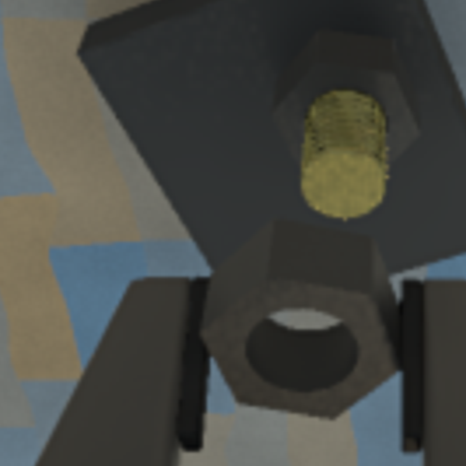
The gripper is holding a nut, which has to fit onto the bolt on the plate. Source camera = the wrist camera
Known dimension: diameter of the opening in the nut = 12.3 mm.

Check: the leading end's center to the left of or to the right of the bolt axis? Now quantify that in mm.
Left, 3.6 mm
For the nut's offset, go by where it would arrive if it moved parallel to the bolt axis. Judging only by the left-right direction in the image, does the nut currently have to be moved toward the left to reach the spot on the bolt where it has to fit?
No
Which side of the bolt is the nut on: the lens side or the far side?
the lens side
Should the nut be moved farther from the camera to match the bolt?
Yes
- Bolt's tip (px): [343, 186]
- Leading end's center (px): [307, 290]
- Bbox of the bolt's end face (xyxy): [301, 151, 384, 219]
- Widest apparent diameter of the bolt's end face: 84 px
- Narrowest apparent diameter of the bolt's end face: 68 px
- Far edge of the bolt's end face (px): [340, 219]
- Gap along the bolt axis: 30.1 mm
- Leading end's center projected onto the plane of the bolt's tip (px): [318, 144]
